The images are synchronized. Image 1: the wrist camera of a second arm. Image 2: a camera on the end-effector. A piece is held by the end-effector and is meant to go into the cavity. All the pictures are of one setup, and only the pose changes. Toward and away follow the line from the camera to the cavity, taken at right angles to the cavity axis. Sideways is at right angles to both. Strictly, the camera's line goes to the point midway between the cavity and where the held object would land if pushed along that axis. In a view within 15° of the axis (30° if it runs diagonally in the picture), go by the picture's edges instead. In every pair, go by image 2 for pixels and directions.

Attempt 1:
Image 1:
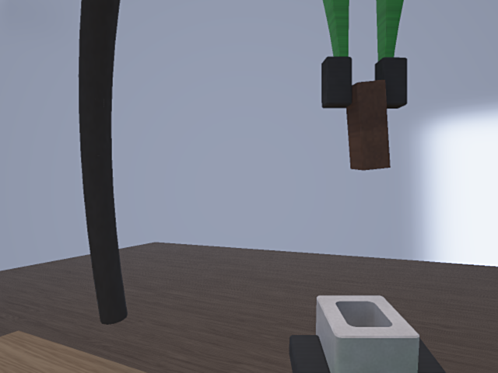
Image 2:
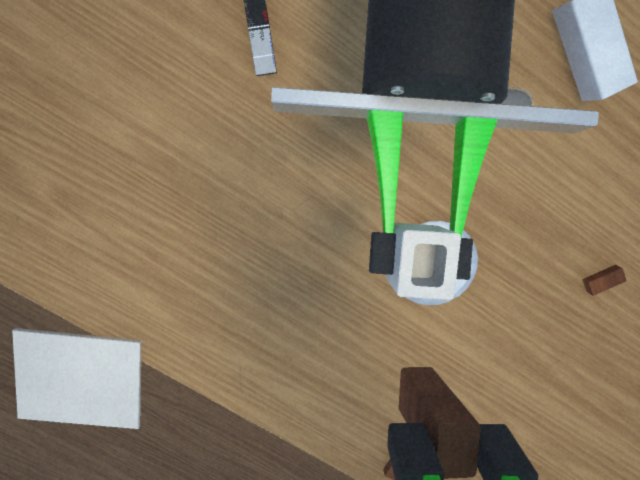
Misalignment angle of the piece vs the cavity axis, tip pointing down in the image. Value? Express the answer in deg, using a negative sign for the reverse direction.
-1
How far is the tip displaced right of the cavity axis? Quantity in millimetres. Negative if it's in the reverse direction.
-13.4
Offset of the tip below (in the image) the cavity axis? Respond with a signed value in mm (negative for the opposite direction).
+29.2
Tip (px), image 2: (415, 389)
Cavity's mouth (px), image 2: (429, 265)
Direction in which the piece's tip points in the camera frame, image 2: [-0.11, -0.16, 0.98]

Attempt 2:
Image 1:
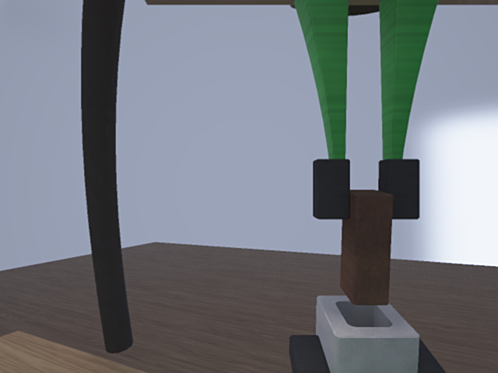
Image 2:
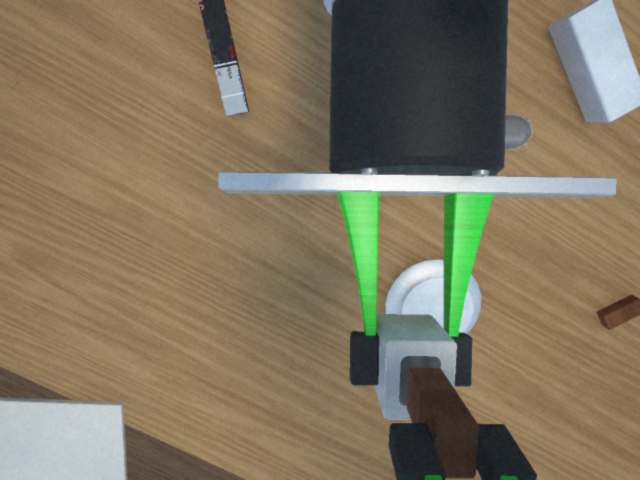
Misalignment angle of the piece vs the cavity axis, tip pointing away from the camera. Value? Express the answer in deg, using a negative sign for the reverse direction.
0
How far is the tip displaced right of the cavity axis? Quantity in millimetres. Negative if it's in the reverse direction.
0.0
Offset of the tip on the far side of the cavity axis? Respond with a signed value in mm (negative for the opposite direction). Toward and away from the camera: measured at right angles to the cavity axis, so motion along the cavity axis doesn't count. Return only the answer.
0.0
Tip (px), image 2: (424, 389)
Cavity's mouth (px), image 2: (419, 381)
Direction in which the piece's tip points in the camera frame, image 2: [-0.01, -0.14, 0.99]

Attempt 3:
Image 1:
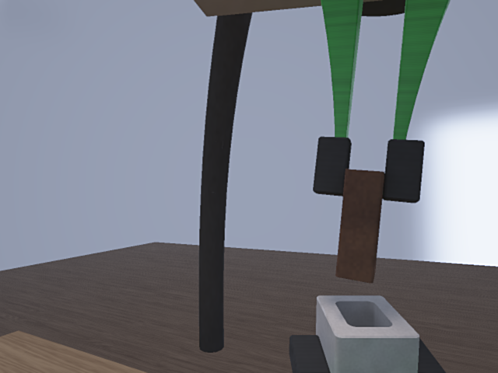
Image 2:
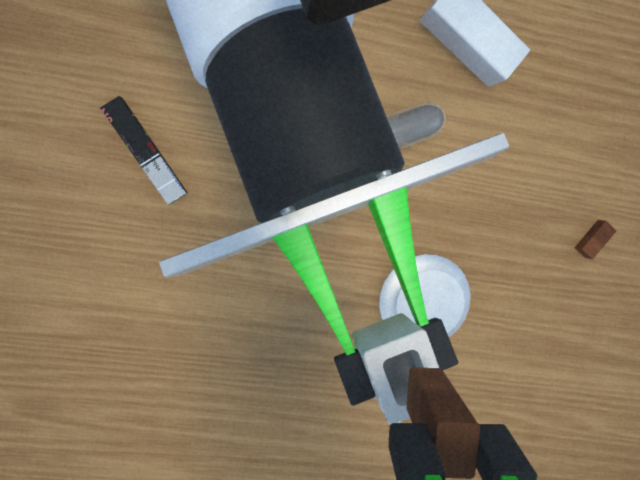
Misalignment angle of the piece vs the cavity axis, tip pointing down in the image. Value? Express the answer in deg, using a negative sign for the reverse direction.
-6
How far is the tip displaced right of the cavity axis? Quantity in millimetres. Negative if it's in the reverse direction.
+2.1
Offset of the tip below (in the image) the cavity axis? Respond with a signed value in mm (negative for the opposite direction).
-0.4
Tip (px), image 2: (424, 389)
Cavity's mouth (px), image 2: (407, 377)
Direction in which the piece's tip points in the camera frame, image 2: [-0.01, -0.14, 0.99]

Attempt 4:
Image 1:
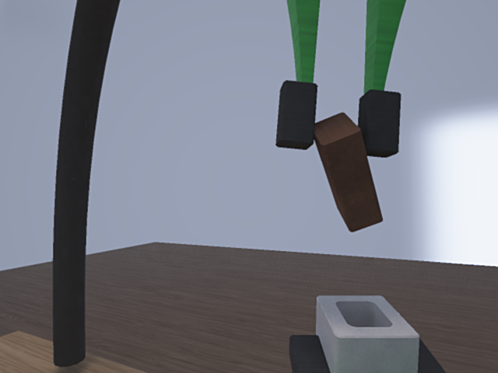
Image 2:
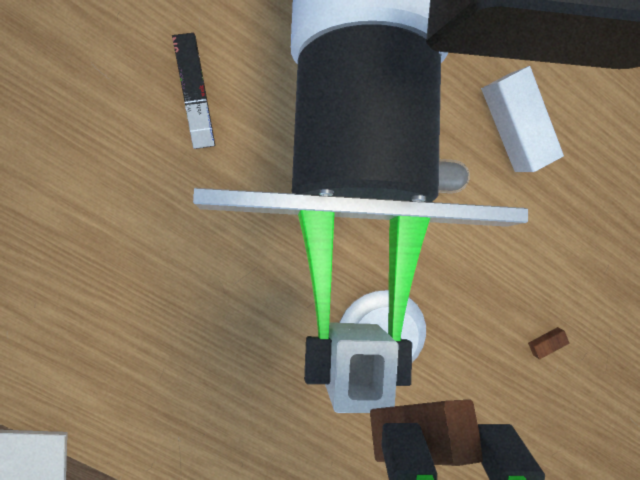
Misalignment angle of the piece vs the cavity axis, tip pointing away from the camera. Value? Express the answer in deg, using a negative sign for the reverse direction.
+10
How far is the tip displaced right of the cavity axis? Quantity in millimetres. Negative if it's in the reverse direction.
-3.6
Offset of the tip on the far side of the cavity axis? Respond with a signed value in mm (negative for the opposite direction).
+5.3
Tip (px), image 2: (386, 433)
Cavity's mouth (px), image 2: (366, 377)
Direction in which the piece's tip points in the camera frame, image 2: [-0.49, 0.36, 0.79]
